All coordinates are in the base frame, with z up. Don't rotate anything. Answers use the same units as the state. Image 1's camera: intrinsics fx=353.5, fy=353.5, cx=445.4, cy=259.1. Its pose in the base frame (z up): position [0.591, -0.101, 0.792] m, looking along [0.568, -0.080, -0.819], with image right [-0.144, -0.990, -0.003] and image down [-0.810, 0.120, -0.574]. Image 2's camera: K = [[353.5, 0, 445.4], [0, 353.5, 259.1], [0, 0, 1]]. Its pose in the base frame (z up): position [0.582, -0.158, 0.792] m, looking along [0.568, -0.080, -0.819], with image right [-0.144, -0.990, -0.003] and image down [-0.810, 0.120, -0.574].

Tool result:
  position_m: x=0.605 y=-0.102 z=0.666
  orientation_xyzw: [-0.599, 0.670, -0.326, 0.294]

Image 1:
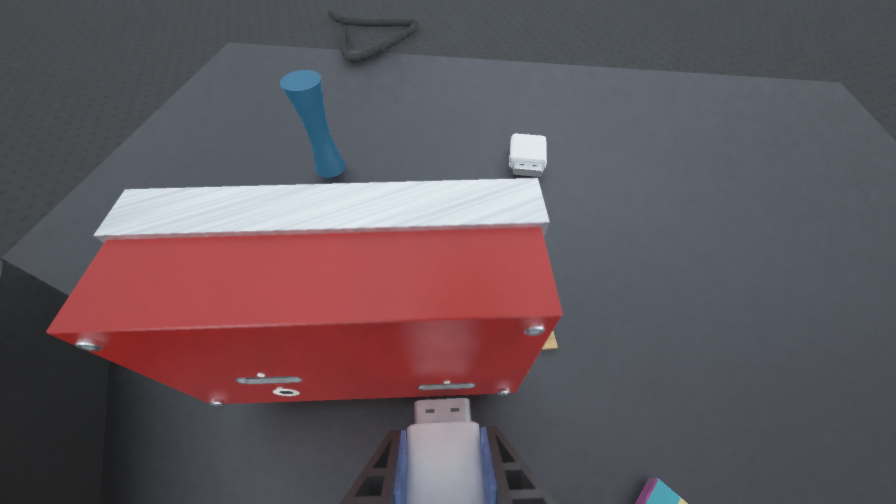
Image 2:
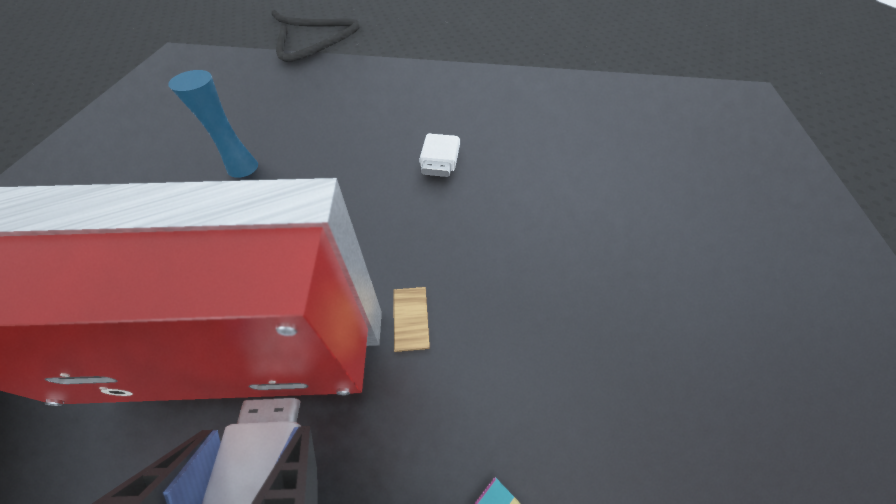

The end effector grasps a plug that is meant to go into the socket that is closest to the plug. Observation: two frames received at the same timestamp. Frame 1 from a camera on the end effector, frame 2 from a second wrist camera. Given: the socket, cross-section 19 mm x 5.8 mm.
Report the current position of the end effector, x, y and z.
x=0.605 y=-0.102 z=0.666
